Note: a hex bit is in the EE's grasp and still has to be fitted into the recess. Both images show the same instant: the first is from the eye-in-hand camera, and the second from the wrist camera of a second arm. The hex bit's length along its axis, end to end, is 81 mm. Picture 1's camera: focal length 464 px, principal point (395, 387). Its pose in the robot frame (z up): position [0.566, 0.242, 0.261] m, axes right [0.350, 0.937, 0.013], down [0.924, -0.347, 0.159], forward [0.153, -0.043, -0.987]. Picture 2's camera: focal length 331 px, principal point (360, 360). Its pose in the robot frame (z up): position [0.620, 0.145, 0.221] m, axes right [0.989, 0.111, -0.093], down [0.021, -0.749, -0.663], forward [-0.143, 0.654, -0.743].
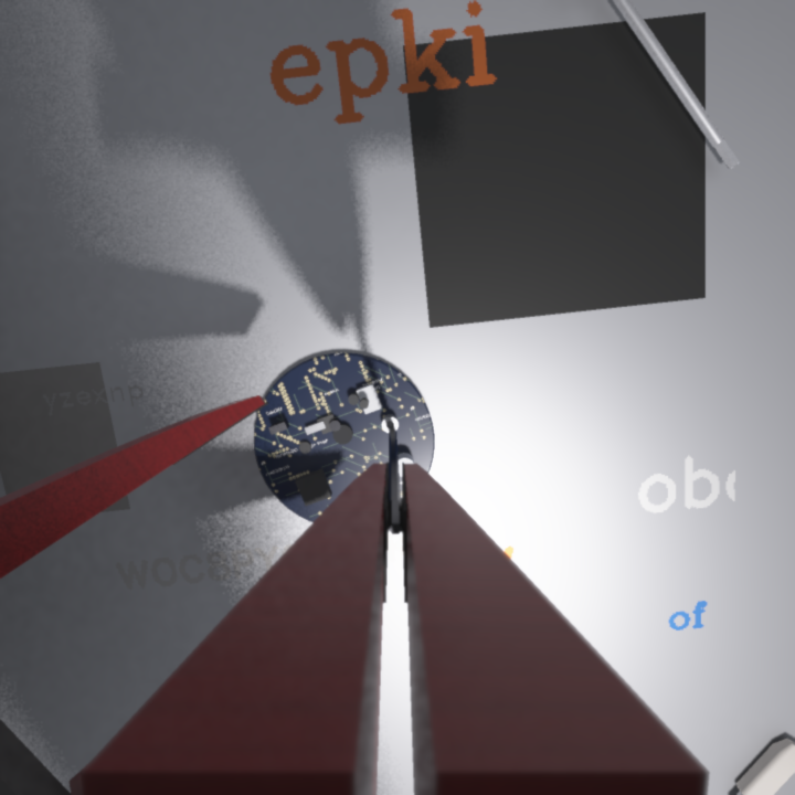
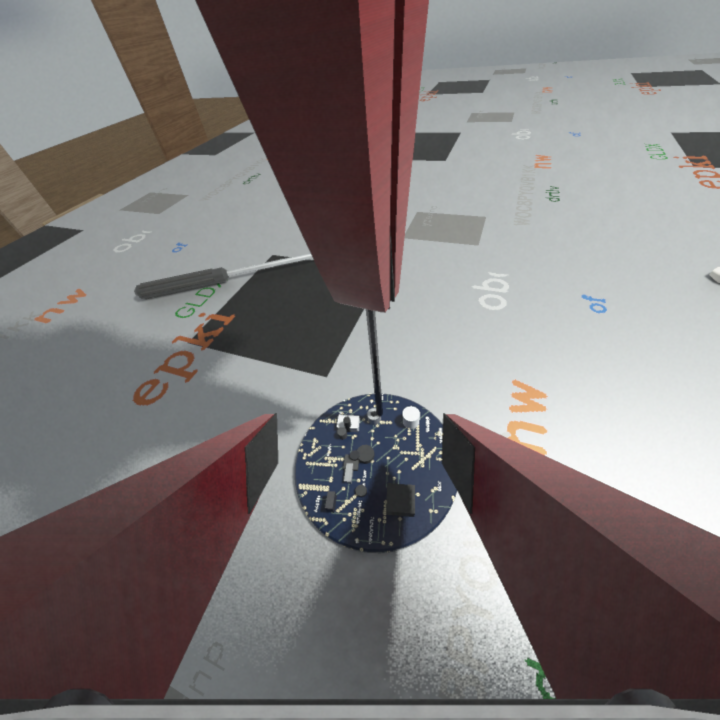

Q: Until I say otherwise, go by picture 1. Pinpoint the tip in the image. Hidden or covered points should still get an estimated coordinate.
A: (392, 431)
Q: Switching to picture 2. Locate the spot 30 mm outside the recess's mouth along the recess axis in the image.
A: (369, 373)
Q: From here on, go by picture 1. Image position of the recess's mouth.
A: (390, 424)
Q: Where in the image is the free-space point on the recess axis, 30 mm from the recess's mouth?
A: (390, 447)
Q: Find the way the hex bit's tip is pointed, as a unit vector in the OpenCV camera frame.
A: [-0.01, -0.16, 0.99]
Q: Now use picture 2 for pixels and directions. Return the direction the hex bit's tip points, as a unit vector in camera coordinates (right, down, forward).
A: [0.09, 0.66, 0.74]
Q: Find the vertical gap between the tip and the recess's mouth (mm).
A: 0.2
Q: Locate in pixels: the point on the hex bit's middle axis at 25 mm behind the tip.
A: (376, 380)
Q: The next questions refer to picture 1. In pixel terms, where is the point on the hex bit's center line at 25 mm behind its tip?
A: (393, 451)
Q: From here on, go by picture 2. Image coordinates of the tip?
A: (379, 414)
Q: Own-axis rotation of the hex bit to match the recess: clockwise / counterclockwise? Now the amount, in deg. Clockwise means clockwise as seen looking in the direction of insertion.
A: Unclear from this view: somewhere between 3 degrees clockwise and 30 degrees counterclockwise. I'd look again from closer, or from another side.
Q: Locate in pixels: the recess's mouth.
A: (373, 413)
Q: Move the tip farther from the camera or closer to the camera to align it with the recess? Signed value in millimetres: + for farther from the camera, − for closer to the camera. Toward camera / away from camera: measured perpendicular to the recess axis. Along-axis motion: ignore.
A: +0.5
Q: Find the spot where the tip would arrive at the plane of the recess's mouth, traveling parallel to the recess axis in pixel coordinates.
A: (379, 414)
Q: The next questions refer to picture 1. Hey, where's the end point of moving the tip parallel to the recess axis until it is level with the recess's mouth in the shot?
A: (392, 431)
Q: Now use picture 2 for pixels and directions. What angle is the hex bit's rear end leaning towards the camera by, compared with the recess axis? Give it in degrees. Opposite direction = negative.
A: 0
